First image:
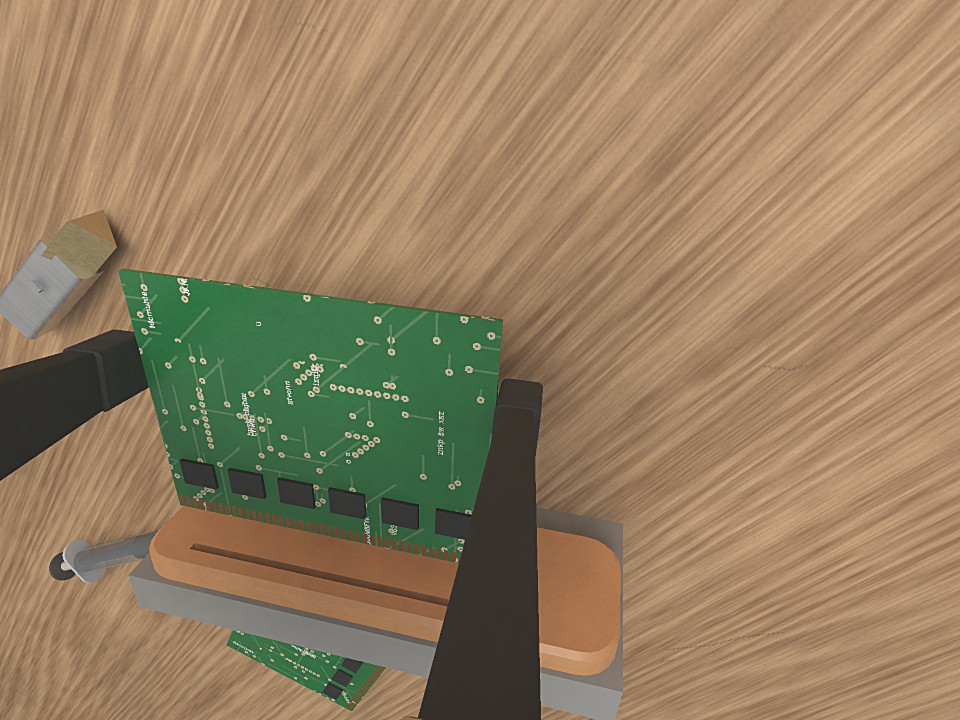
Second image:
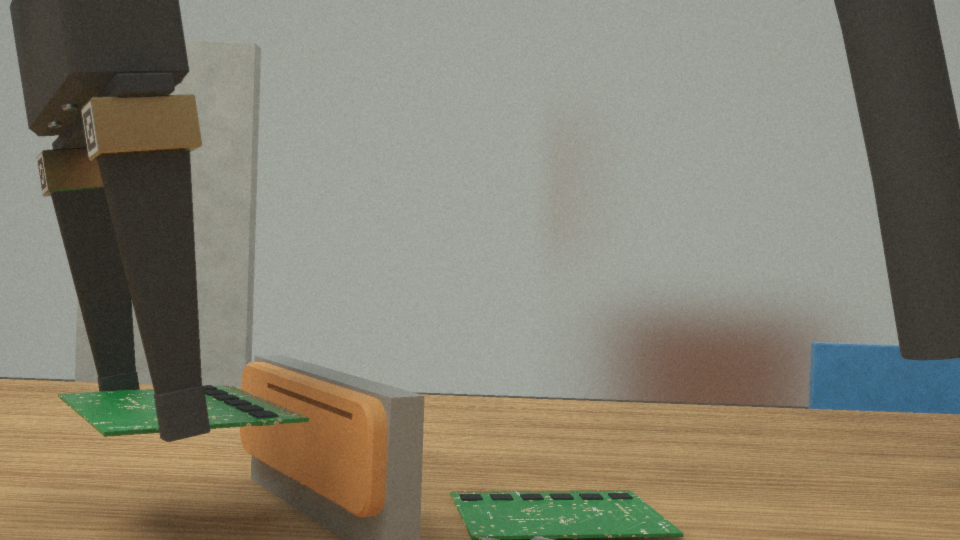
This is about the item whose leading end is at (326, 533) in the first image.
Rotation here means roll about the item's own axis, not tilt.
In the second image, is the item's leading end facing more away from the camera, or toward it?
away
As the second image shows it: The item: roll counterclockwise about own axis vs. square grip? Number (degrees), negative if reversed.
-4.1
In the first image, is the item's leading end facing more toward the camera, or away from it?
away
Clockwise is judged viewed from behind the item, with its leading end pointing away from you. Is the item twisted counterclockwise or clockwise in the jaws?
clockwise
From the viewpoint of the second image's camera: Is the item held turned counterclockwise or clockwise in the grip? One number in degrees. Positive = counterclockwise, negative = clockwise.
-4.1
